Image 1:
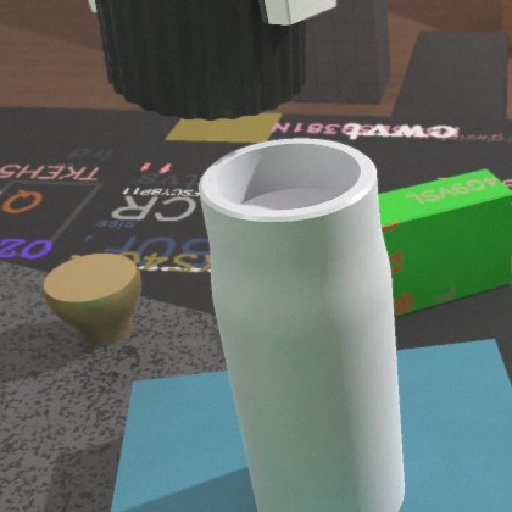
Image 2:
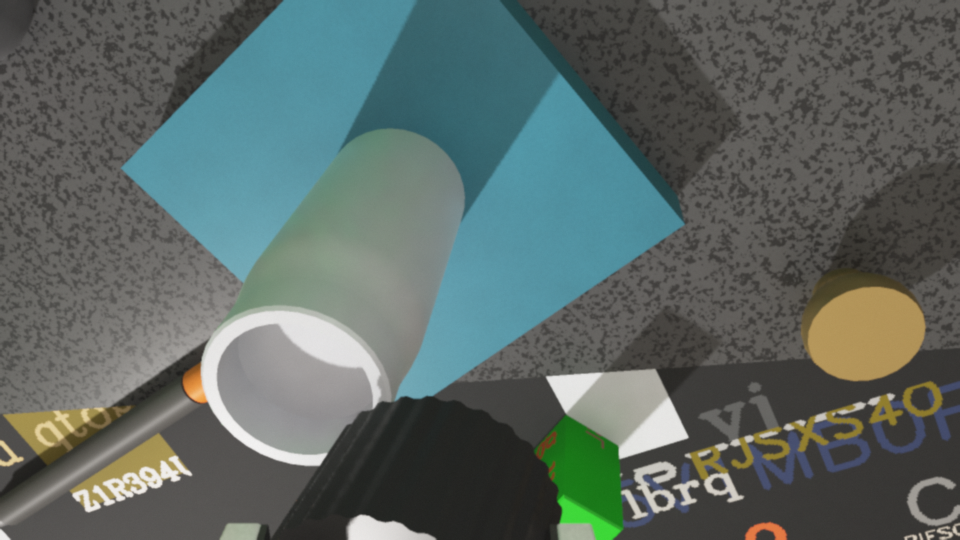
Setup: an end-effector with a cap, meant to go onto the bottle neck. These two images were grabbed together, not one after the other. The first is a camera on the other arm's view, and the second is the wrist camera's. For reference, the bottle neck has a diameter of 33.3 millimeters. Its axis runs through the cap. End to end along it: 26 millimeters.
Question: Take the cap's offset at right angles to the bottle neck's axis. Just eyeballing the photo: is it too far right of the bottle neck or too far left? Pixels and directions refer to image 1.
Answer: It's too far left.
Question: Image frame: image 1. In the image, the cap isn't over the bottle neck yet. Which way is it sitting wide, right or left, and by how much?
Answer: Left, 12 mm
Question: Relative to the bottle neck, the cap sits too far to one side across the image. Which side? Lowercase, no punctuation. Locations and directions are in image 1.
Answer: left
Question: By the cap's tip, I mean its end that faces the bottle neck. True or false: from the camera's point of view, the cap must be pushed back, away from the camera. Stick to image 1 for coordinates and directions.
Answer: False
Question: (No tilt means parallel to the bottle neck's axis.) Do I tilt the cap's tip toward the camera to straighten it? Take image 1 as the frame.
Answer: Yes.
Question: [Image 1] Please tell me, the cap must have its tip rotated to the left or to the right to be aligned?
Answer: To the right.
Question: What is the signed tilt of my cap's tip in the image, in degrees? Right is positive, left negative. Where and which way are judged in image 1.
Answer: -5°
